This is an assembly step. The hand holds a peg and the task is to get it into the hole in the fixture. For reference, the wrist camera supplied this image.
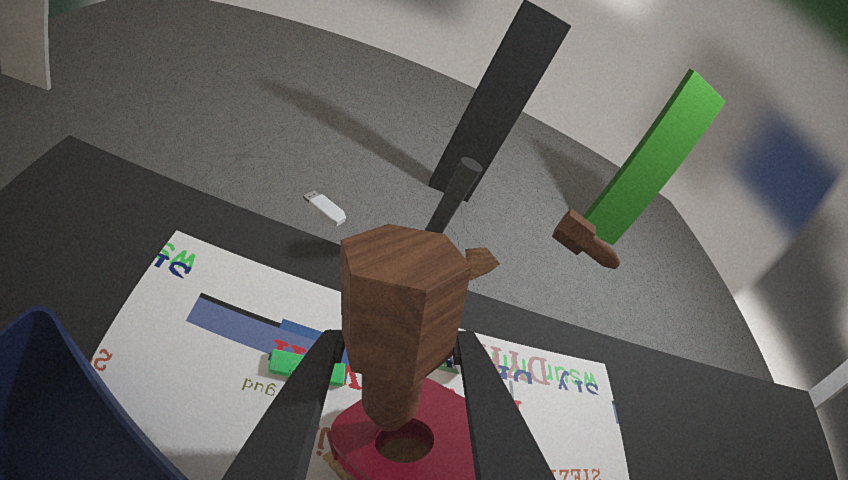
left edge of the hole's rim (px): (373, 440)
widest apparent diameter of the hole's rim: 60 px
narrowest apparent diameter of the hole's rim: 45 px
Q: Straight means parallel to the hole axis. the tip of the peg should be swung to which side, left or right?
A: right
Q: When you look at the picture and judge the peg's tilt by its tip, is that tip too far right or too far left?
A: The tip is too far left.
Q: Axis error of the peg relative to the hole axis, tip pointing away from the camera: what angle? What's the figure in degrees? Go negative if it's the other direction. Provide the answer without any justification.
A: 6
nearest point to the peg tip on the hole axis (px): (403, 434)
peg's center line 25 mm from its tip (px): (391, 390)
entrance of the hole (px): (404, 439)
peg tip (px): (388, 420)
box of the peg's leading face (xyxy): [375, 410, 401, 431]
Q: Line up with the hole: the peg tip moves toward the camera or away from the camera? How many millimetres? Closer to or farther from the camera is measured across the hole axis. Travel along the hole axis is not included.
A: 9.2 mm toward
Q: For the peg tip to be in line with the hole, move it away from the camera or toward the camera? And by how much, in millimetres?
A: 9.2 mm toward
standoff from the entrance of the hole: 3.9 mm
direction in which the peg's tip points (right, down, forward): [-0.11, 0.89, 0.44]
